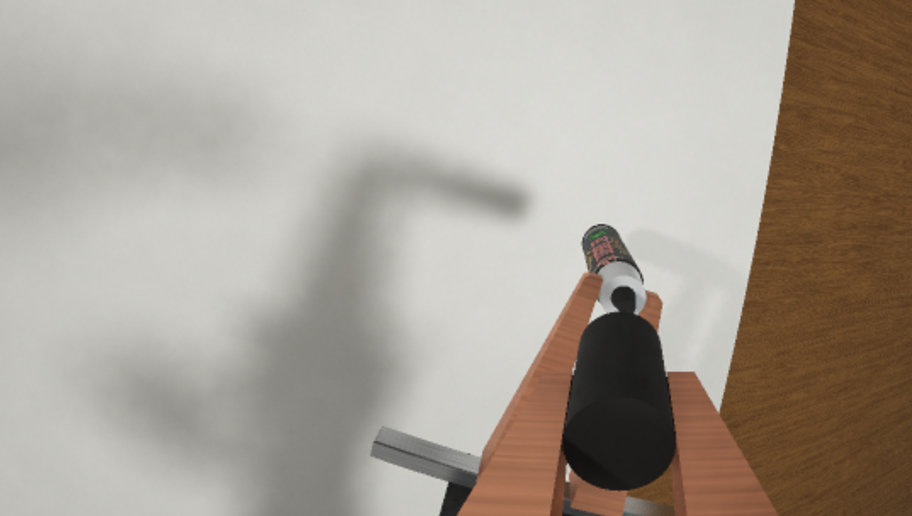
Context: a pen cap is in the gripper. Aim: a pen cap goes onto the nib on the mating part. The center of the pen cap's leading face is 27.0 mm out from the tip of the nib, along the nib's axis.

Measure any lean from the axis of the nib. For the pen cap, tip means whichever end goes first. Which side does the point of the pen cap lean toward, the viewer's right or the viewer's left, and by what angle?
The viewer's right, 7°
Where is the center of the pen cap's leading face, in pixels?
(620, 349)
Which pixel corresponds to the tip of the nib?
(627, 308)
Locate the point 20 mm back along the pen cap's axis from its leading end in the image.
(619, 394)
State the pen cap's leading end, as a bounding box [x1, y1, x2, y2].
[578, 311, 661, 386]
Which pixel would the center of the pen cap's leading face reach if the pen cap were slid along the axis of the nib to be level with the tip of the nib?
(609, 312)
